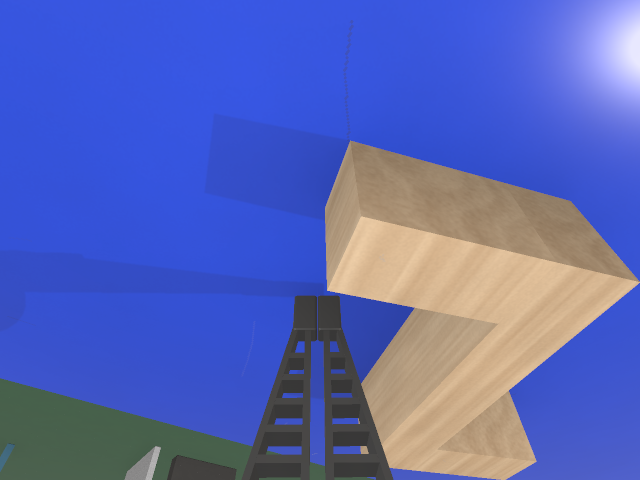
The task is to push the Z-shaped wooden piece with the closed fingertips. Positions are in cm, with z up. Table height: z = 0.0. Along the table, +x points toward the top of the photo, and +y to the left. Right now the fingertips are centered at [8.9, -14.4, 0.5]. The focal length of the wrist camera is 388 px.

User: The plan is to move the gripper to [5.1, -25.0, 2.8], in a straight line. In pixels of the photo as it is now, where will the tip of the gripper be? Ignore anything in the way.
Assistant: [588, 408]

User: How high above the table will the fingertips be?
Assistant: 2.8 cm

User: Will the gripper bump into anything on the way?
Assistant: Yes.

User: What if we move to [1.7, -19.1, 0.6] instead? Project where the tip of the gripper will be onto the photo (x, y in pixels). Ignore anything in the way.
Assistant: [412, 398]

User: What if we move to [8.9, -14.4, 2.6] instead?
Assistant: [317, 351]

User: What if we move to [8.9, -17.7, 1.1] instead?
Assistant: [408, 312]
